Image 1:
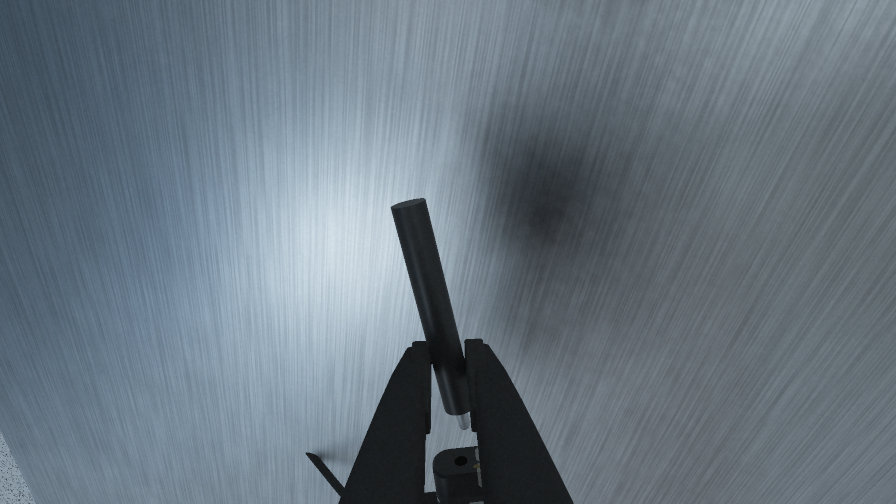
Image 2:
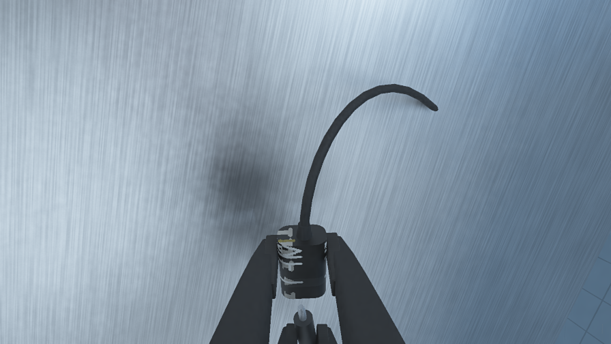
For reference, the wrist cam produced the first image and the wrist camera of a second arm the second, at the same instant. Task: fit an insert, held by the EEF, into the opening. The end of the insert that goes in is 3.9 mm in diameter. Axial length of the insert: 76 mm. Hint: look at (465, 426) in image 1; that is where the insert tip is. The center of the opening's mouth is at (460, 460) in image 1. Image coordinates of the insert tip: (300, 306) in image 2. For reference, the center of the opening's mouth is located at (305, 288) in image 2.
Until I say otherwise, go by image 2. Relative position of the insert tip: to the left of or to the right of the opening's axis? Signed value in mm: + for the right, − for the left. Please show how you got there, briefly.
Tip at (300, 306), opening at (305, 288)
Gap along the axis ≈ 13.0 mm
Pushed straight in, it lands at (300, 288)
Its miss has a component of 5.8 px to the left
Scale that way ≈ 2.07 px/mm
Offset = 5.8 / 2.07 = 2.8 mm
Final answer: -2.8
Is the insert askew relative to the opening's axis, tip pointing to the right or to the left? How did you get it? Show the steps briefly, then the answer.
Tip at (300, 306)
20 mm back along its center line: (305, 332)
If it were straight, that would be at (301, 332)
The difference has a component of 4.0 px to the right
At about 1.88 px/mm, that's 4.0 / 1.88 = 2.1 mm
Its tail end leans asin(2.1 / 20) = 6° that way, so its tip points to the left
Final answer: Left
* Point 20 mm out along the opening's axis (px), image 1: (454, 409)
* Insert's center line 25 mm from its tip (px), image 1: (448, 360)
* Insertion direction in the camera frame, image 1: [0.12, 0.96, 0.27]
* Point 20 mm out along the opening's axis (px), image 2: (306, 315)
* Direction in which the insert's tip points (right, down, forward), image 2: [-0.13, -0.88, -0.47]
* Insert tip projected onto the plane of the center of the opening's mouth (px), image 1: (469, 460)
